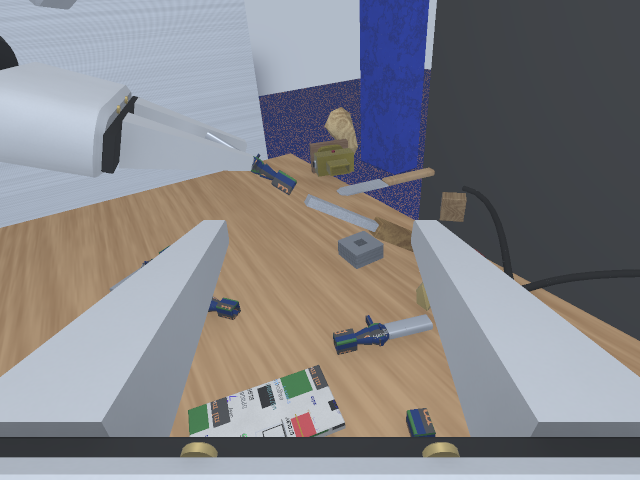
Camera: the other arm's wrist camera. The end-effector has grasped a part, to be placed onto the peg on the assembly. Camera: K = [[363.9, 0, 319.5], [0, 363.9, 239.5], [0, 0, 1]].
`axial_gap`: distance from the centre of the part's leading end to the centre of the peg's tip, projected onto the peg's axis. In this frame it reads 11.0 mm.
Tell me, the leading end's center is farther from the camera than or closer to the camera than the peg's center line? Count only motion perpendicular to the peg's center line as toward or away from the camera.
Farther

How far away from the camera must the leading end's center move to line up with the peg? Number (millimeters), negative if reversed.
-8.7

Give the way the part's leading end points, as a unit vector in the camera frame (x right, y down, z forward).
[0.86, 0.51, 0.02]

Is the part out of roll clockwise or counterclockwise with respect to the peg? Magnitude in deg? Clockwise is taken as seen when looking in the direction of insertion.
Can't tell exactly from this view: probably between 6.0° clockwise and 24.0° counterclockwise. A closer look or another angle would help.

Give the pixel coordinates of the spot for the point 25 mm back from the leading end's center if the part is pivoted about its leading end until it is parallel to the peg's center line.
(263, 175)

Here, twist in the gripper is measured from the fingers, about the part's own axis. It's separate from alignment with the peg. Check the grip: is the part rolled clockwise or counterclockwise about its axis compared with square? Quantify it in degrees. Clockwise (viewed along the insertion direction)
Hard to tell from this view: somewhere between 9.0° counterclockwise and 39.0° counterclockwise. A closer look or another angle would help.

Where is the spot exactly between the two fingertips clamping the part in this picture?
(249, 154)

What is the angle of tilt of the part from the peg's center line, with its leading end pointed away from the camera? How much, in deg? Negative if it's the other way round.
-28.0

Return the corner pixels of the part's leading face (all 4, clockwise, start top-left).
(296, 179), (297, 182), (289, 195), (288, 193)

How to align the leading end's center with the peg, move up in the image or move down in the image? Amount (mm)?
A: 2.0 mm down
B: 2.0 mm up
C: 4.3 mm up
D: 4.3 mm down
D

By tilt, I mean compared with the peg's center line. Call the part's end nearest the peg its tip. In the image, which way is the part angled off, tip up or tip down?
Tip down

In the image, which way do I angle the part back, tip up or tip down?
Tip up

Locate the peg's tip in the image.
(307, 199)

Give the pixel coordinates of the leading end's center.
(292, 187)

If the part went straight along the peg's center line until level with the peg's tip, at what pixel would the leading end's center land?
(305, 192)
